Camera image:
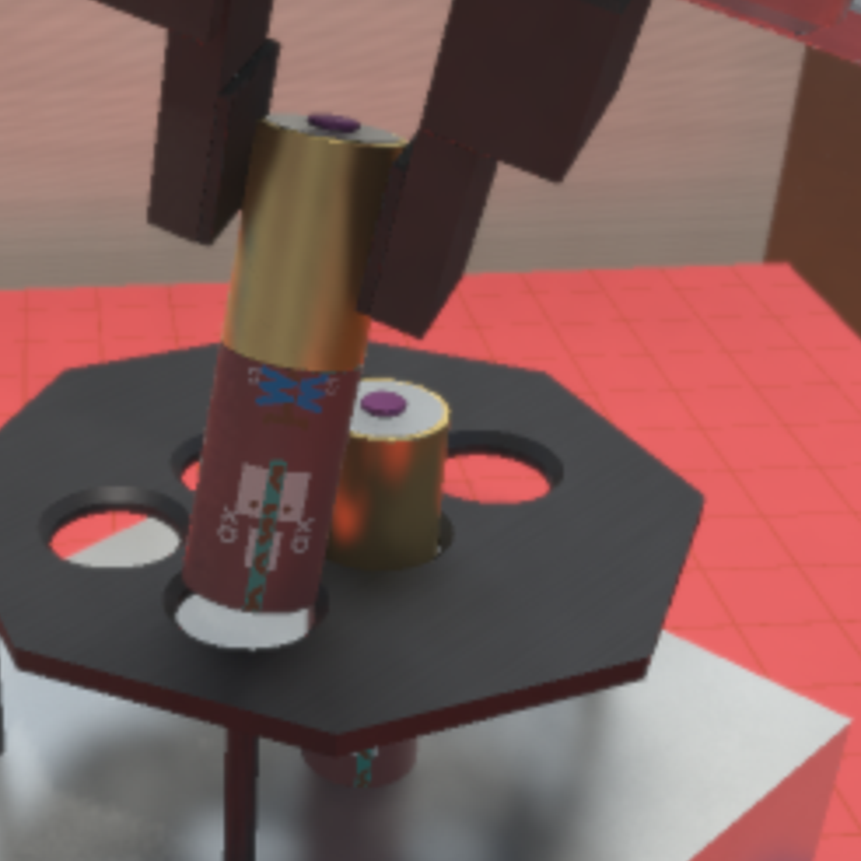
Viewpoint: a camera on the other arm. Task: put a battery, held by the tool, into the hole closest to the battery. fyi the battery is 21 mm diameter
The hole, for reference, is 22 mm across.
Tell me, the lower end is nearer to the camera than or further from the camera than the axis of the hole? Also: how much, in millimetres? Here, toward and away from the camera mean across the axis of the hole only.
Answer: 1 mm nearer

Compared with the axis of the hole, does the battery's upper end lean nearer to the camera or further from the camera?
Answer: further

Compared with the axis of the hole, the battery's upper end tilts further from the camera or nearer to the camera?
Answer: further

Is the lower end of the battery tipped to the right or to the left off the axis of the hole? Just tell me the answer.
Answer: left

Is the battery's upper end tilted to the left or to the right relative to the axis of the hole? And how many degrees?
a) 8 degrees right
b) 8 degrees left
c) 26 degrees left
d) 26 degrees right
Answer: a

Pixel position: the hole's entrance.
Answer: (245, 599)

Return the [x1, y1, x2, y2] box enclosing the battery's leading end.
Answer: [181, 558, 315, 616]

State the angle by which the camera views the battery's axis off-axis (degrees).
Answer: 67

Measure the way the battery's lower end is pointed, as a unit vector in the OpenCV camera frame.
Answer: [-0.14, 0.92, 0.38]

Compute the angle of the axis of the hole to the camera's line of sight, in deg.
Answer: 56

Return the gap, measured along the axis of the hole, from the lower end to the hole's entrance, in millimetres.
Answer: 3

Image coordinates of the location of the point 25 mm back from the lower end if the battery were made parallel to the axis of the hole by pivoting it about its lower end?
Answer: (252, 444)

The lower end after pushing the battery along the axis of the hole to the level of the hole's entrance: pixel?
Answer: (248, 604)

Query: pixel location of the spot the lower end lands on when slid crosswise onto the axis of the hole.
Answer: (246, 581)
